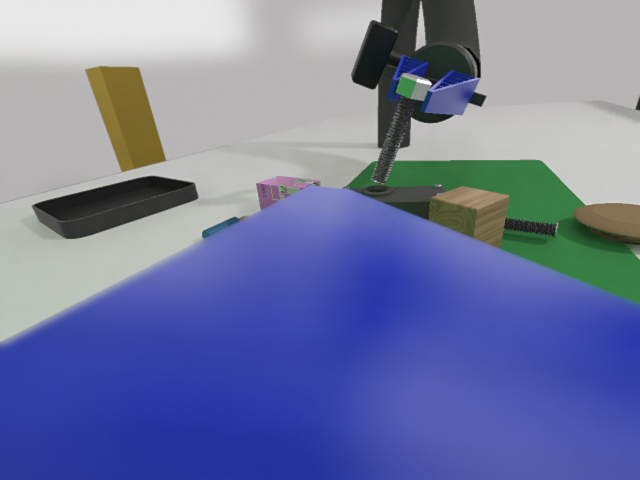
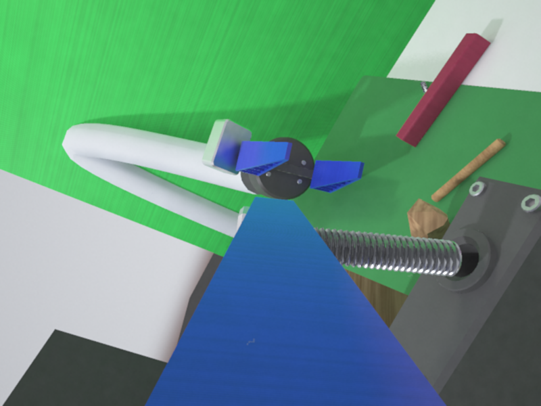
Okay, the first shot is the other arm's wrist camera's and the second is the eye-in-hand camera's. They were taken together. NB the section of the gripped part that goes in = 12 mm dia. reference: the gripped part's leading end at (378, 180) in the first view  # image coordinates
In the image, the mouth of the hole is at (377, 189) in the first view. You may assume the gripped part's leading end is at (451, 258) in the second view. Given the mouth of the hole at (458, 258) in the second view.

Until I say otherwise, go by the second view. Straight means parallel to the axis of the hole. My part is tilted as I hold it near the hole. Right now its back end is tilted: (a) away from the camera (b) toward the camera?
a
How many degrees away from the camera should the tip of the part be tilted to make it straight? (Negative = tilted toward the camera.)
9°
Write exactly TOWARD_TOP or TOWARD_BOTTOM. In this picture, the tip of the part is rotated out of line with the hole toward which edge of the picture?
TOWARD_TOP
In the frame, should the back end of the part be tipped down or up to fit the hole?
up
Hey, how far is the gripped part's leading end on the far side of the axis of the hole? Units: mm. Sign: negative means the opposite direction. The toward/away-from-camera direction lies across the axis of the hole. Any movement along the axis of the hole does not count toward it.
-3
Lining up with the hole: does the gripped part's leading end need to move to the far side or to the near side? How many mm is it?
Far side, 3 mm
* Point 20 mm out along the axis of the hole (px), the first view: (376, 162)
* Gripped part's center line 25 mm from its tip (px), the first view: (390, 148)
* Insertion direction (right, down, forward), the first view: [0.09, 0.90, 0.43]
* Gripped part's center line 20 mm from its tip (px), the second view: (392, 252)
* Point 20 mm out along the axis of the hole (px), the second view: (412, 236)
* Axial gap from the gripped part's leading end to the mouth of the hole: 6 mm
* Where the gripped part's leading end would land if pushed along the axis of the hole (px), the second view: (464, 264)
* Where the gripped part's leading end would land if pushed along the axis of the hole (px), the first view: (378, 187)
